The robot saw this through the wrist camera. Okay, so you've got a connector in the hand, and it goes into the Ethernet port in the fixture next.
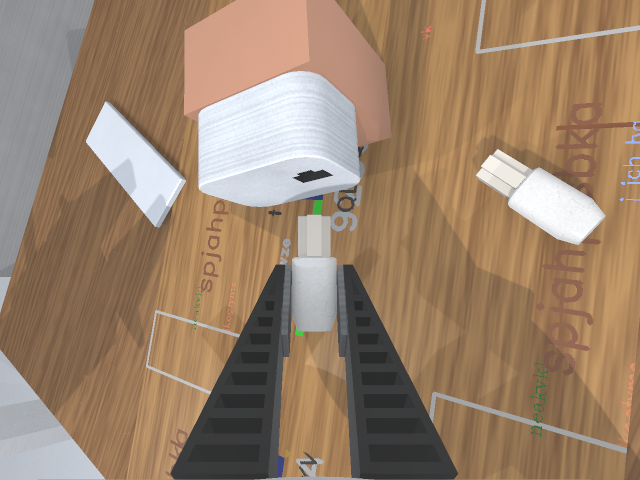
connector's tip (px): [314, 217]
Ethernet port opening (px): [312, 176]
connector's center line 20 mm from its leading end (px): [314, 272]
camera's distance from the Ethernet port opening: 14.2 cm
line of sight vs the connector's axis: 78°
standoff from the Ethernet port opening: 11.8 mm
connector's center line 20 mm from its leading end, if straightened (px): [317, 272]
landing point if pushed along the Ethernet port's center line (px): [312, 186]

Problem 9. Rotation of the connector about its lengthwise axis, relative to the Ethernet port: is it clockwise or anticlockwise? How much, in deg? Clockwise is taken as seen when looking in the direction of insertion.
32° clockwise

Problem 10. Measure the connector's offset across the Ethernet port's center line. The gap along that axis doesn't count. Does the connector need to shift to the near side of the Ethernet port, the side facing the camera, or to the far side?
near

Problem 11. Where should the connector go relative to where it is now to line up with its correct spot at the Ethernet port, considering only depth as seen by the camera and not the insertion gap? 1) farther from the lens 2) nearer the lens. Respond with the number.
2

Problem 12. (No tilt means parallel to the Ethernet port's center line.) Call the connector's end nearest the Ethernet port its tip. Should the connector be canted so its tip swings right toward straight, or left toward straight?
Left

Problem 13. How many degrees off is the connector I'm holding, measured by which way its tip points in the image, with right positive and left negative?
3°
